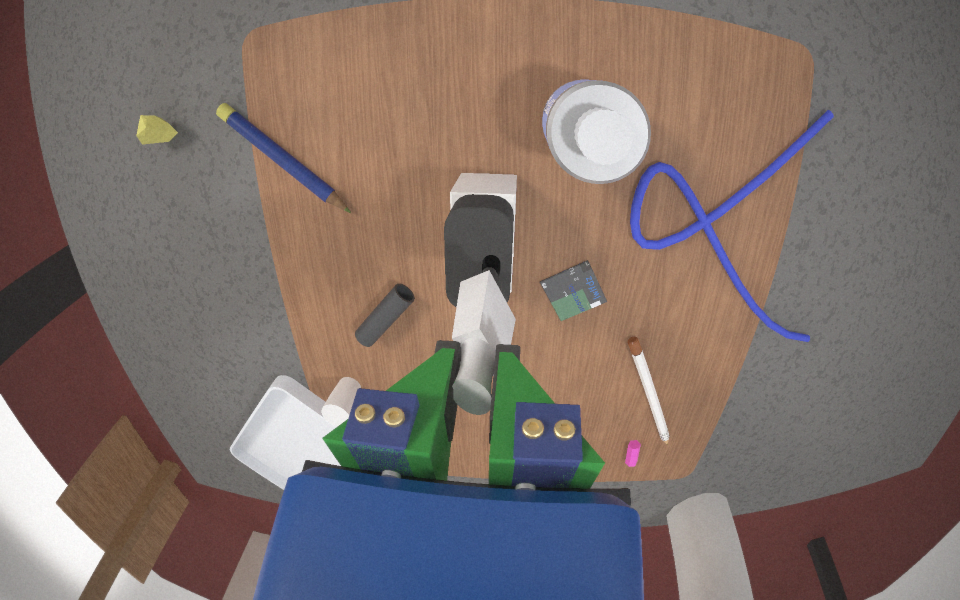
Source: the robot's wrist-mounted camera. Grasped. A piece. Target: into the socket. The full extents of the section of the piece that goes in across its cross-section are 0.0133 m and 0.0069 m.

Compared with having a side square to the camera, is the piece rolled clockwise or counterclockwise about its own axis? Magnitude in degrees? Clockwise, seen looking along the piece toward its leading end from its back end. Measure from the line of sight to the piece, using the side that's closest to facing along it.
35° counterclockwise
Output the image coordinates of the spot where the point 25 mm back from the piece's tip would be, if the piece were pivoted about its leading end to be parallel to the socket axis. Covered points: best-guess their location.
(488, 306)
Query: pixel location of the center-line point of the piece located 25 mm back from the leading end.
(487, 306)
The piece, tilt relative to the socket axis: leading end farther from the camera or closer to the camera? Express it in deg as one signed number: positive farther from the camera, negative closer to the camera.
0
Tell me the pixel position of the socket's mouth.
(491, 269)
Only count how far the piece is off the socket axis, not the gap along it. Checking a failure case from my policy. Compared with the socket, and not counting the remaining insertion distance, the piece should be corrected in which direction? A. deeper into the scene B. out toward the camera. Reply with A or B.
B
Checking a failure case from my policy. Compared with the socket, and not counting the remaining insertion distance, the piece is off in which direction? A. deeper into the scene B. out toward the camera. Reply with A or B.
A
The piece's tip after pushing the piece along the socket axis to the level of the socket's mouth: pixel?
(493, 274)
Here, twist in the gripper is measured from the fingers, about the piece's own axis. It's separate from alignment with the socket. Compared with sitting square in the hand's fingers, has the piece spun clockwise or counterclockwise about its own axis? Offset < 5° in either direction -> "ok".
Counterclockwise
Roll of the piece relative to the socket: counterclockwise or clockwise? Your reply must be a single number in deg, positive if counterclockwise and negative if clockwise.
+28
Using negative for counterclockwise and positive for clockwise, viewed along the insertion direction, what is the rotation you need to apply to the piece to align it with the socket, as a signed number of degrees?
+28°
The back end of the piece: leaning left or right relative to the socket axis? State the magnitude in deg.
1° left
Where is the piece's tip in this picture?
(492, 278)
